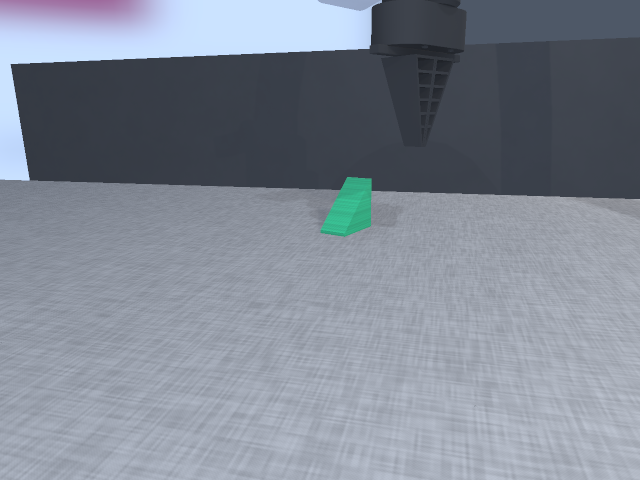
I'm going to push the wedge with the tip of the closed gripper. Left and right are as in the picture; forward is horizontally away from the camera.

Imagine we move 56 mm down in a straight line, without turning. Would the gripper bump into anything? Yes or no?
No
